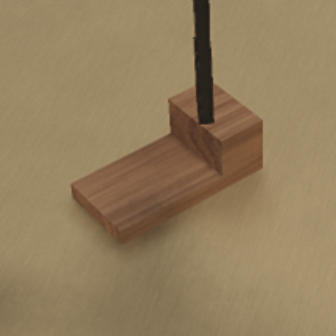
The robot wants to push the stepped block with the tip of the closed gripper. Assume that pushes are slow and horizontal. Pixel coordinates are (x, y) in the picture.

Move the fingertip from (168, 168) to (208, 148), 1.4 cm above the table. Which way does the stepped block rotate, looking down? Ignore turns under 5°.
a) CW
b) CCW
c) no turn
c
